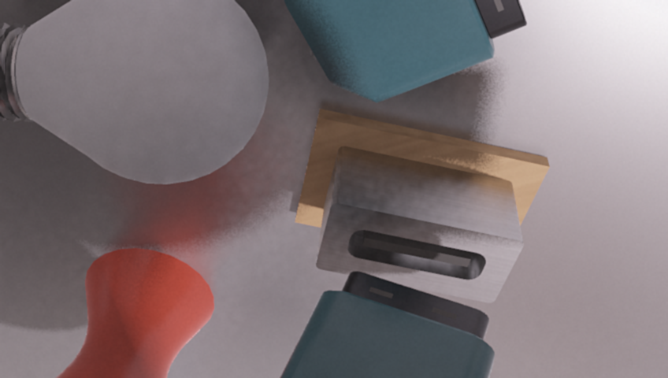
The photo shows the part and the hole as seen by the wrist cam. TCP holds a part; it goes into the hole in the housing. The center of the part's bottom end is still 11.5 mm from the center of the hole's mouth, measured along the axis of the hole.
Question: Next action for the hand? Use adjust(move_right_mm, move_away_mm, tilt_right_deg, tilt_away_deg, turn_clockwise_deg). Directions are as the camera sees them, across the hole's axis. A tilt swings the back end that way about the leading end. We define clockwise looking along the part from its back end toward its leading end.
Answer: adjust(0.0, 0.0, 19, -10, 12)

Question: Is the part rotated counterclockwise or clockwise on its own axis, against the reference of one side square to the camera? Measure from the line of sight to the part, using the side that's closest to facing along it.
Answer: counterclockwise

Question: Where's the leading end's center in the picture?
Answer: (417, 299)

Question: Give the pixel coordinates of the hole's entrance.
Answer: (416, 255)

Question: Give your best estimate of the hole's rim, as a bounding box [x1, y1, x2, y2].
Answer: [348, 230, 485, 279]

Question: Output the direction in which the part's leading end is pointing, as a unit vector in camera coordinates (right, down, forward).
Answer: [0.39, -0.71, 0.58]

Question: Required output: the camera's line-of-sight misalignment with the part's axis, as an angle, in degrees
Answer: 60 degrees

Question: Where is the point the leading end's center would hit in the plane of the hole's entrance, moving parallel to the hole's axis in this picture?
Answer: (416, 255)

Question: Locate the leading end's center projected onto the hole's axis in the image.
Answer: (417, 299)
